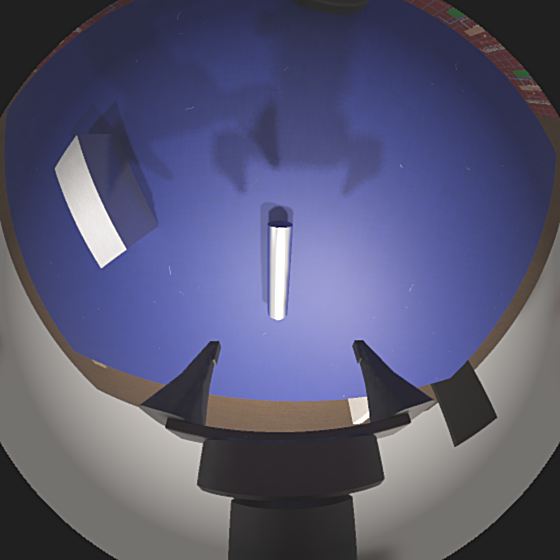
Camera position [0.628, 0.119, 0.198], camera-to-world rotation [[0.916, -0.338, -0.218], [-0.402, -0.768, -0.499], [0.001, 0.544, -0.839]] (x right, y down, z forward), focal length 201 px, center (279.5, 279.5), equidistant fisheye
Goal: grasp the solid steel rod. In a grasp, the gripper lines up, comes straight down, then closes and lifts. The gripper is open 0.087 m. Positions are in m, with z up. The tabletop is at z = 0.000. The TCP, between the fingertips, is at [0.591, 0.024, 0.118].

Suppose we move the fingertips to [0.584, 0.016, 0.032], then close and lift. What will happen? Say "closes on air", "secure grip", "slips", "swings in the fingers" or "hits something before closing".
closes on air

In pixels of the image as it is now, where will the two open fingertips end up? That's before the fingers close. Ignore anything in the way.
[238, 283] and [324, 283]

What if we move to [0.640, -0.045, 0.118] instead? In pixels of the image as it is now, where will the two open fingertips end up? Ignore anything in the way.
[321, 377] and [411, 364]

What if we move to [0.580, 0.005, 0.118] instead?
[222, 362] and [341, 361]

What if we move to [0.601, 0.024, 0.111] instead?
[233, 333] and [363, 331]

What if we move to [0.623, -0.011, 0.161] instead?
[288, 420] and [415, 400]

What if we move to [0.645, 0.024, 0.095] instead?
[295, 296] and [409, 294]

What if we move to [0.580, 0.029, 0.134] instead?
[196, 363] and [340, 365]

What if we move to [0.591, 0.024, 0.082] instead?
[230, 307] and [341, 307]

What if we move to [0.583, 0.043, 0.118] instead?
[193, 327] and [335, 329]
